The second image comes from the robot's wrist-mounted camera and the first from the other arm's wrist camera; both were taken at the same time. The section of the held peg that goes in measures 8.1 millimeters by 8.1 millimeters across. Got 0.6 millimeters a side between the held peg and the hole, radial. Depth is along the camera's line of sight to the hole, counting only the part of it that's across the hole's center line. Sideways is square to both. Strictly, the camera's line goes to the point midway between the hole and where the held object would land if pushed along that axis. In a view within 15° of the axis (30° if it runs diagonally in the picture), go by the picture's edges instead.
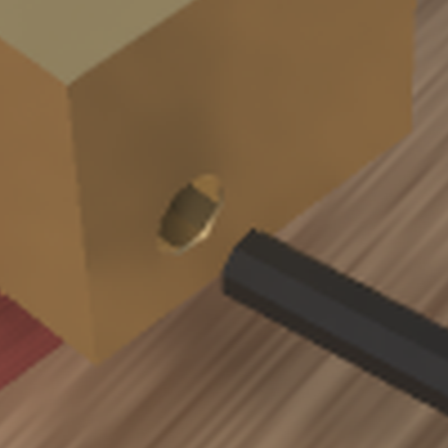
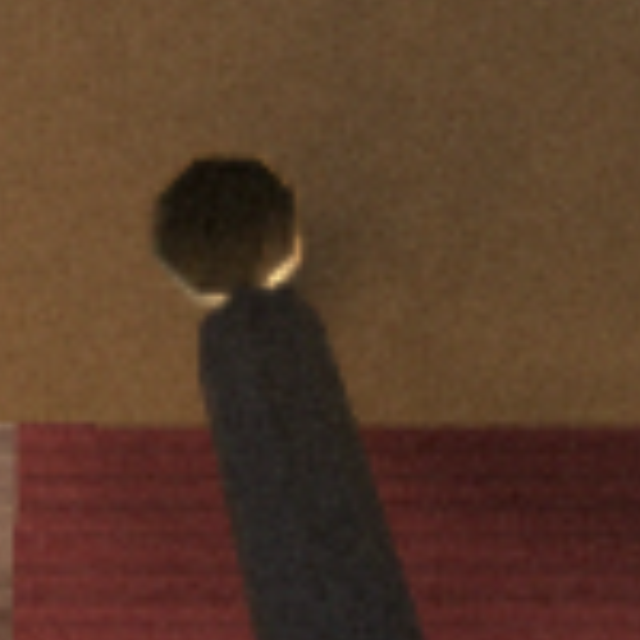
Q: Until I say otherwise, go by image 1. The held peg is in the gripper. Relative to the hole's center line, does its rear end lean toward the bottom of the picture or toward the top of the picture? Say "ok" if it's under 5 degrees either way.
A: up

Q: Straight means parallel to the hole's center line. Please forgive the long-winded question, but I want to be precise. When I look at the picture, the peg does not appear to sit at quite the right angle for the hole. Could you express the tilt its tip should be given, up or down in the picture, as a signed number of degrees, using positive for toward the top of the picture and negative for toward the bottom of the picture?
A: +7°

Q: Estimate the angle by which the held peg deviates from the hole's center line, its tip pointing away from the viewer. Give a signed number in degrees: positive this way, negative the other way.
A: -7

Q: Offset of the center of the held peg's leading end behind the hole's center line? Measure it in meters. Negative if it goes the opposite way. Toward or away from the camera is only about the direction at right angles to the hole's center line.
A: 0.0064

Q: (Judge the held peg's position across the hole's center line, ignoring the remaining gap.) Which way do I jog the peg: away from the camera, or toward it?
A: toward
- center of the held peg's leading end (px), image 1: [241, 261]
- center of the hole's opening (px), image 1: [191, 215]
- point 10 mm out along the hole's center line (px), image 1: [253, 260]
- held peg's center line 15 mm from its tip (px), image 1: [351, 320]
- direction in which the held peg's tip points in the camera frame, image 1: [-0.79, -0.43, 0.44]
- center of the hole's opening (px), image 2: [226, 227]
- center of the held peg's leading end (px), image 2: [260, 345]
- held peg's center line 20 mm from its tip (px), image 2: [297, 485]
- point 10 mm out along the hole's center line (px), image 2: [214, 281]
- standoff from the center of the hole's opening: 0.0052 m
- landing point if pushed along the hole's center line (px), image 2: [265, 315]
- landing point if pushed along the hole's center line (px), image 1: [209, 238]
